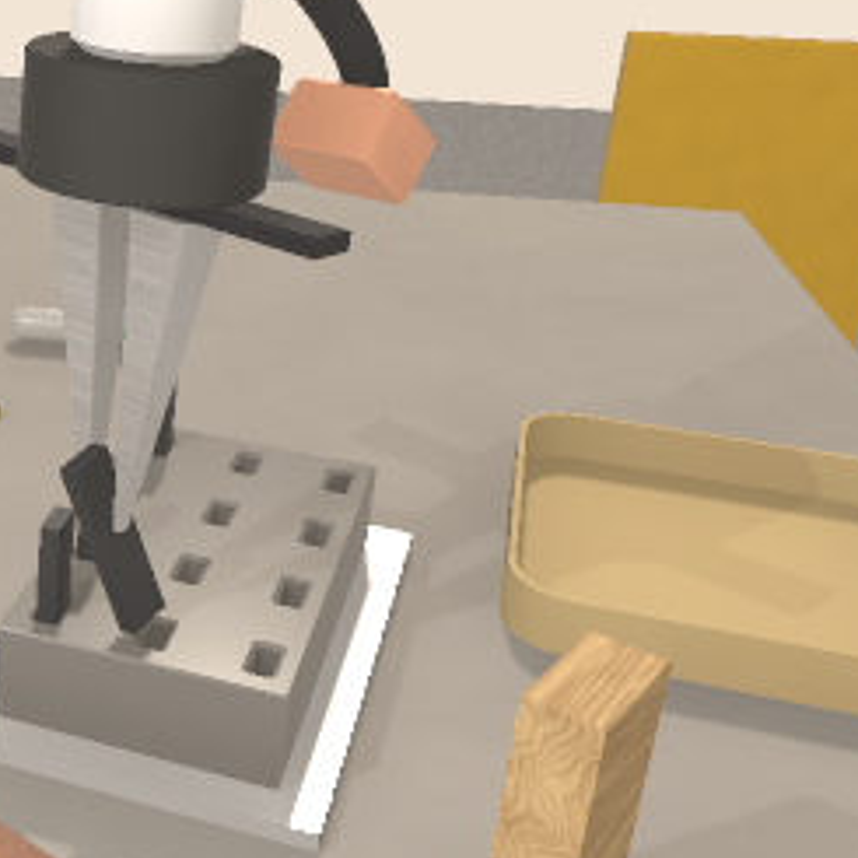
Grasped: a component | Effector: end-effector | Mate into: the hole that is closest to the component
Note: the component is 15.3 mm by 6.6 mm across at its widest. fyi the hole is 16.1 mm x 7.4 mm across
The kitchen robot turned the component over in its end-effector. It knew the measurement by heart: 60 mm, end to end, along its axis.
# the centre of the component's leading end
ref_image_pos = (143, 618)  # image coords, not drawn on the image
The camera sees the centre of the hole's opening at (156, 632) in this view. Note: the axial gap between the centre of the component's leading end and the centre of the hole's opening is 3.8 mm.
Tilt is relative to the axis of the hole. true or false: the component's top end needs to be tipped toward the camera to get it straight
false

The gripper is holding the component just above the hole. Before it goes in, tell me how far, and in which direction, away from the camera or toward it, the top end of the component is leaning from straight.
6 degrees, toward the camera

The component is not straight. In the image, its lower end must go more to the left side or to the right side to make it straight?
left

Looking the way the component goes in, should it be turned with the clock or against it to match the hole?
Against it
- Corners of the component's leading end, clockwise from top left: (121, 630), (151, 602), (165, 607), (134, 635)
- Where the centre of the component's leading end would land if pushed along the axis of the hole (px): (142, 629)
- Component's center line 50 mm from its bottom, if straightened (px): (155, 474)
